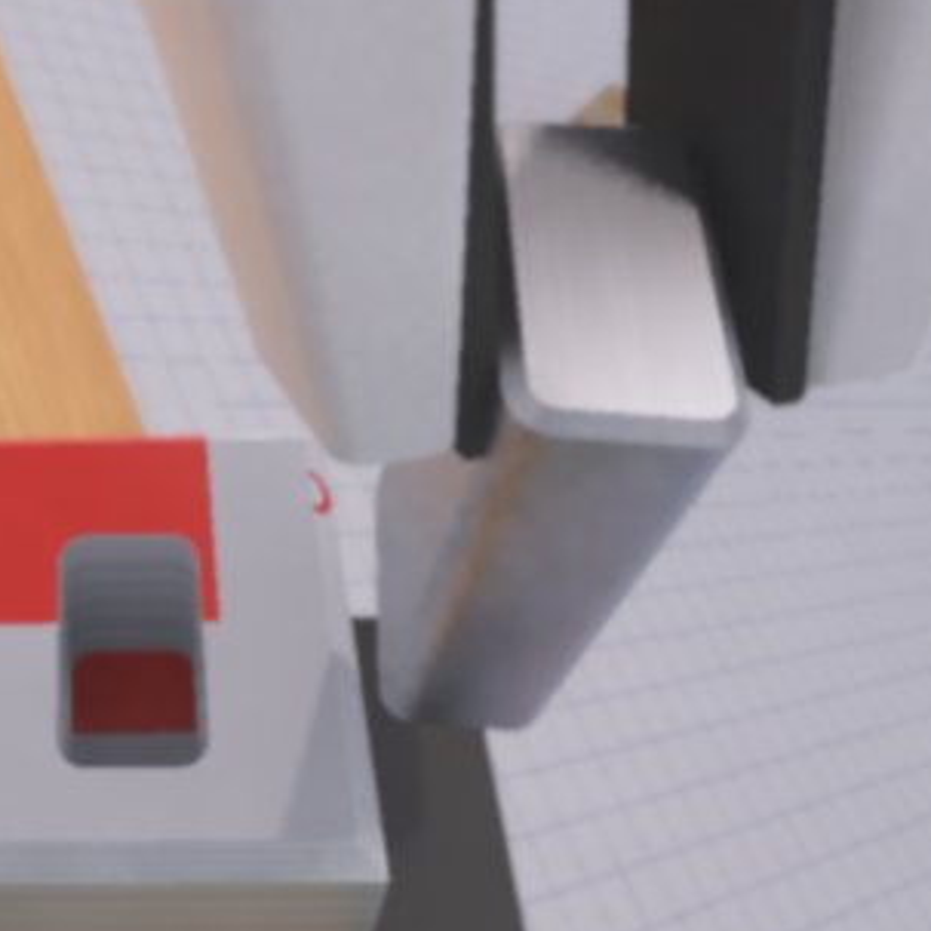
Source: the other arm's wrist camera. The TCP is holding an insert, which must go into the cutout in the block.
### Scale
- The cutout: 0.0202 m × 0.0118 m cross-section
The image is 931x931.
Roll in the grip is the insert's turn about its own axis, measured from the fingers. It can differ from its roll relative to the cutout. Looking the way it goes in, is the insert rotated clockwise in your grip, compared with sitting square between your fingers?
Yes
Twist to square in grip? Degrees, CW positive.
-17.0°
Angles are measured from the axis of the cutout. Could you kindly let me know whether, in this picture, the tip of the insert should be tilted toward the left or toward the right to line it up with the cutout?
The tip should be tilted toward the right.
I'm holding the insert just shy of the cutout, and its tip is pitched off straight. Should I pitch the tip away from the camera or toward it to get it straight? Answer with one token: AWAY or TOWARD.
TOWARD
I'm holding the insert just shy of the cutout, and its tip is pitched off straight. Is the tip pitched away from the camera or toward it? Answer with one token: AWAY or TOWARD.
AWAY
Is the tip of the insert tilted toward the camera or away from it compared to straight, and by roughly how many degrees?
Away from the camera, 7.6°
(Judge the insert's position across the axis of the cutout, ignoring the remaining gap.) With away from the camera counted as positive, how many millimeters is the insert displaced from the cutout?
6 mm
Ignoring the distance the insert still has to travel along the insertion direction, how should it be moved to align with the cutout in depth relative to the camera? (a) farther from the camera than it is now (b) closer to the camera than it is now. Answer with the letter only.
b
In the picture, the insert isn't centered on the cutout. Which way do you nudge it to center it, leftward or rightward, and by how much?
Leftward, 24 mm
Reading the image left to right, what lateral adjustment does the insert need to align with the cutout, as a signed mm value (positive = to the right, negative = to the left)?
-24 mm
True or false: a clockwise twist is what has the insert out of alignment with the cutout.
True
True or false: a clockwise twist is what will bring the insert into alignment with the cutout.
False
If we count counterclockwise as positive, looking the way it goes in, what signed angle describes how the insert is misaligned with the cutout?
-6.0°
